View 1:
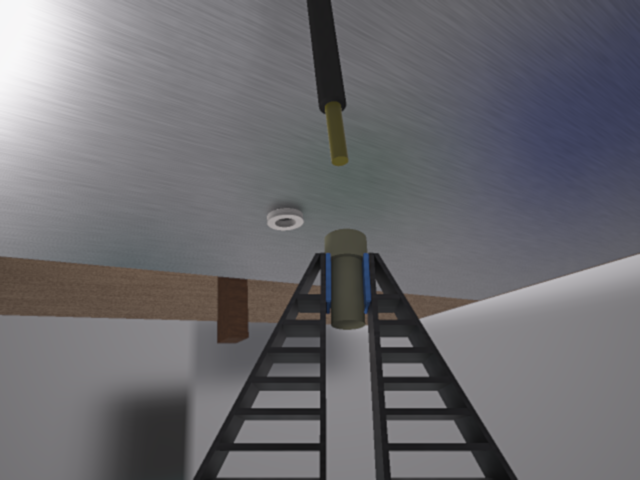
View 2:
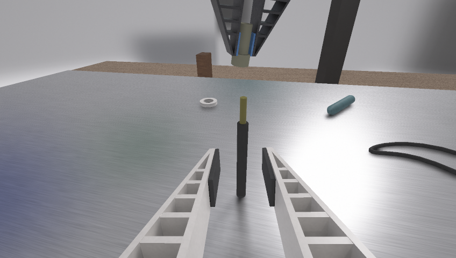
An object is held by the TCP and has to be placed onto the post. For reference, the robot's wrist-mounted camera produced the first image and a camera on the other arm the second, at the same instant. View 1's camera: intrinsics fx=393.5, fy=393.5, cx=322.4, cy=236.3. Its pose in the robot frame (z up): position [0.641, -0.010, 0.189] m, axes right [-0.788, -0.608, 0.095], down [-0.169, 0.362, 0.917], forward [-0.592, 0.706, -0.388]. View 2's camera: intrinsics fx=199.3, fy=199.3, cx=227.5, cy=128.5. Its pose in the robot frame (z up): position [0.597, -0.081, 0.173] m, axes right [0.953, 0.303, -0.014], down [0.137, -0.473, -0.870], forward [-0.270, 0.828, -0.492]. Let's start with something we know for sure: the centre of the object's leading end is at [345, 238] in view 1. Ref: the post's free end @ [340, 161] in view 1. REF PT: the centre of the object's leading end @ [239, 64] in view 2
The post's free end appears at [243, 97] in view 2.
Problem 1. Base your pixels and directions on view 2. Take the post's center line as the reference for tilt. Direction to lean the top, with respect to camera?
Away from the camera.
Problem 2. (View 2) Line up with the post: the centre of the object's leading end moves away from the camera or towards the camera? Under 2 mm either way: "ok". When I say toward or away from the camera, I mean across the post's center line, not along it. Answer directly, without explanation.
Towards
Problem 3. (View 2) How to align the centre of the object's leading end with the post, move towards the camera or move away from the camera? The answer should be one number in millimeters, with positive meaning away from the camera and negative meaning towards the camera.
-10
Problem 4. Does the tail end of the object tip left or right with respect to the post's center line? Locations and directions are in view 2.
Right
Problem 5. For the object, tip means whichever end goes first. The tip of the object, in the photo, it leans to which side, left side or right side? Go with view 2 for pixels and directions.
left
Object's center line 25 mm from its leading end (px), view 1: [347, 309]
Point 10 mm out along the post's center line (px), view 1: [343, 186]
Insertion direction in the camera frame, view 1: [-0.10, -0.92, 0.39]
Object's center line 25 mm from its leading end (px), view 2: [244, 30]
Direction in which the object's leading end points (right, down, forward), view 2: [-0.11, 0.83, 0.55]
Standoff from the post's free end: 24 mm
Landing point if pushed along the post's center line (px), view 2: [239, 93]
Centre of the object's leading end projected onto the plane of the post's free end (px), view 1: [337, 177]
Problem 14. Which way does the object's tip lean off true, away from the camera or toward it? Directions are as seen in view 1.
Away
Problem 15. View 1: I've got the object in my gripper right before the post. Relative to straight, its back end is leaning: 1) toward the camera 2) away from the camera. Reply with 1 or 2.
1
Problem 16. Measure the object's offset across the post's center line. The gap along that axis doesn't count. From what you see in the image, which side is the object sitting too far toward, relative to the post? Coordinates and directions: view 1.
The left
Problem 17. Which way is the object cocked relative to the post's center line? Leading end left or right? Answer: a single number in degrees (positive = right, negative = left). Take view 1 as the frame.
5
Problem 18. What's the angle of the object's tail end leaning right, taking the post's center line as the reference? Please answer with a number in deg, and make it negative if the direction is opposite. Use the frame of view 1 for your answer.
-5
